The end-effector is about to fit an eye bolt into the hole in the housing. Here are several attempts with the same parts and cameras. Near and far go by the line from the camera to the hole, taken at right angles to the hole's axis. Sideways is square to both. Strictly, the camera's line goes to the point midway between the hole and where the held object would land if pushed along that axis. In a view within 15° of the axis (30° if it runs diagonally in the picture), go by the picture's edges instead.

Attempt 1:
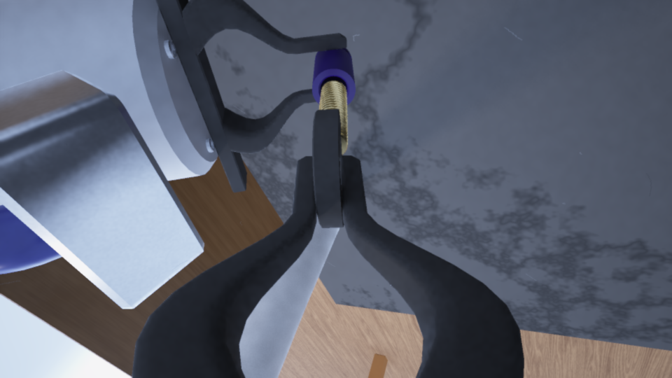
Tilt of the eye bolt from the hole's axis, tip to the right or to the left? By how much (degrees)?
1° right
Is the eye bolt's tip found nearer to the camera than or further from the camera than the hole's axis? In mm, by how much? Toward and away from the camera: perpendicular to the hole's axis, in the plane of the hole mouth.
4 mm nearer
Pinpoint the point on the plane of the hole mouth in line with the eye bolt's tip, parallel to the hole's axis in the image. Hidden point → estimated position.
(333, 79)
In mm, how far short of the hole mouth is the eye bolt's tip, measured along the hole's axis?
9 mm

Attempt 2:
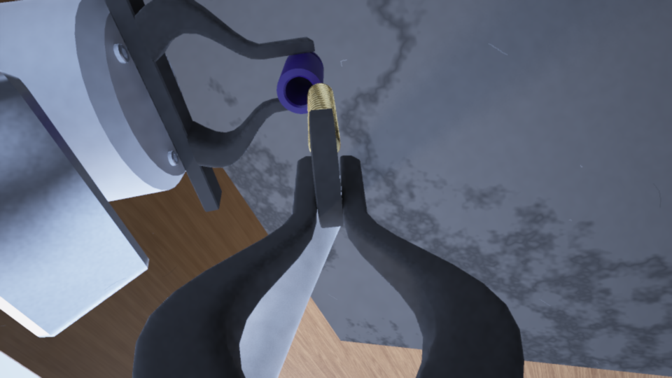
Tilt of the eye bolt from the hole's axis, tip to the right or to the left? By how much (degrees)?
4° left
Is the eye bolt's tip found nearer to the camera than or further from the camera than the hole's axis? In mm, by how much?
1 mm nearer
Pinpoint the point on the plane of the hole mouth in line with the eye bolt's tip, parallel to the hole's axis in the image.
(320, 91)
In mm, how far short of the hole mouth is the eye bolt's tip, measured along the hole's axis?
3 mm

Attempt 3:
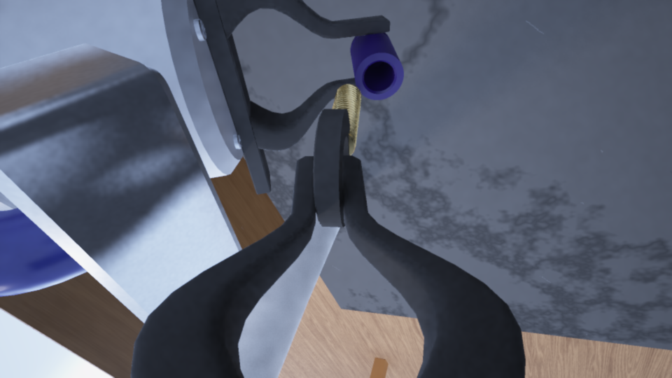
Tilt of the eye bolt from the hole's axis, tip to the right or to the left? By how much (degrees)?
8° right
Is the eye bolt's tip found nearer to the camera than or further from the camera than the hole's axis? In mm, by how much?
3 mm further
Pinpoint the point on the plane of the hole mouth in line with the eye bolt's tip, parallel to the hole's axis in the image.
(348, 94)
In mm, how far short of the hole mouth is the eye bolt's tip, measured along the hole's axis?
1 mm

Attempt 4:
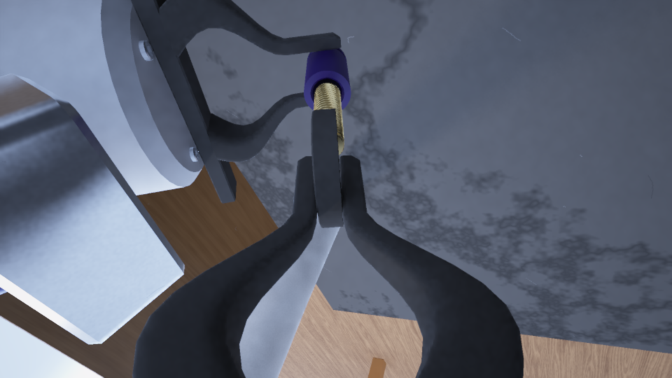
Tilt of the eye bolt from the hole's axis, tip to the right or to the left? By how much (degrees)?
0°
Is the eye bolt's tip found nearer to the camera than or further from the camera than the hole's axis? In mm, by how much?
0 mm
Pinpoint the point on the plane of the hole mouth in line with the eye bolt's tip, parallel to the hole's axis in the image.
(327, 93)
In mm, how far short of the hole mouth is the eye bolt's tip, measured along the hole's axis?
1 mm

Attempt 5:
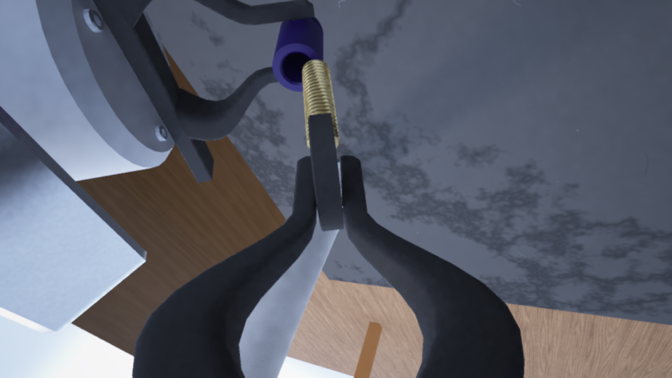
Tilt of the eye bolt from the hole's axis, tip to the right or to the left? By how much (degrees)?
5° left
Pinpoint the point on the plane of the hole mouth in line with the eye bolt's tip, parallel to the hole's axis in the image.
(315, 69)
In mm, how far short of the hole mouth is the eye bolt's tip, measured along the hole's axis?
1 mm

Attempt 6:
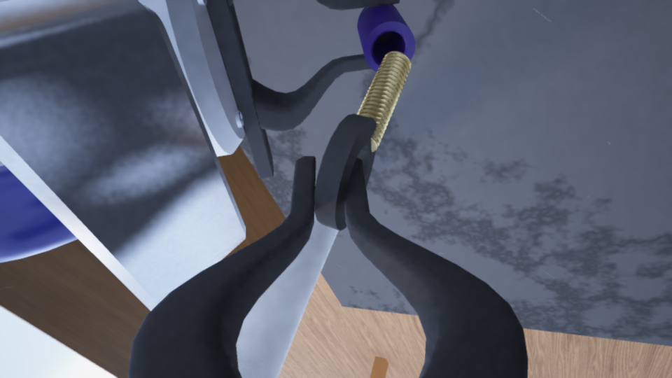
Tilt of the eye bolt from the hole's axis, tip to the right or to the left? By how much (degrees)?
33° right
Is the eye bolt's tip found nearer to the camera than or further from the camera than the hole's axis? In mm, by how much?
2 mm further
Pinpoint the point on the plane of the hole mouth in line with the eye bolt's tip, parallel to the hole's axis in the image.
(393, 54)
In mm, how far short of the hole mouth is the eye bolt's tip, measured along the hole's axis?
6 mm

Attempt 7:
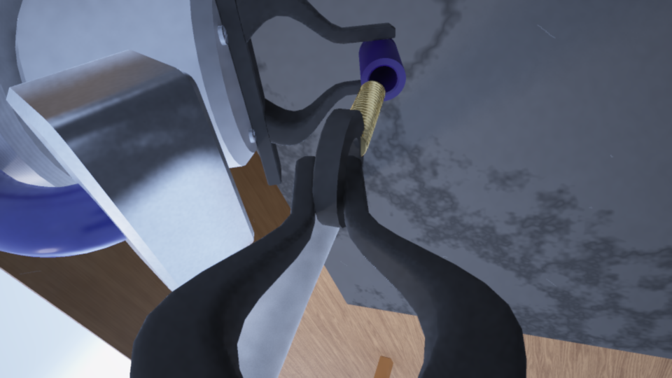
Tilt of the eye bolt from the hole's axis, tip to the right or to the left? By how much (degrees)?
14° right
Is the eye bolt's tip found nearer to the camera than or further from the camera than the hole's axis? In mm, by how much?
1 mm nearer
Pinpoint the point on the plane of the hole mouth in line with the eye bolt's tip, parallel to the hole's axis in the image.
(370, 79)
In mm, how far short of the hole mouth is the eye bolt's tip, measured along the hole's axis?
9 mm

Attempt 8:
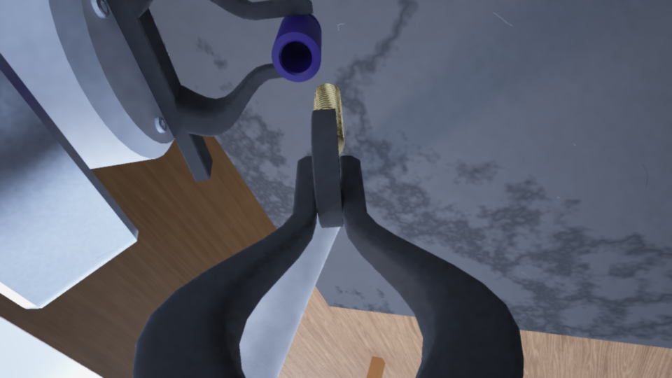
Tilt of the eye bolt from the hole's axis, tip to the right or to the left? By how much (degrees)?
0°
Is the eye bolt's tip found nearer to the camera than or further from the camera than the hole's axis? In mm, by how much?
8 mm further
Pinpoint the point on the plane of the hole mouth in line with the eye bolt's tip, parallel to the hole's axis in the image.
(327, 88)
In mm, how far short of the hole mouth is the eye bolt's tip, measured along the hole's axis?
4 mm
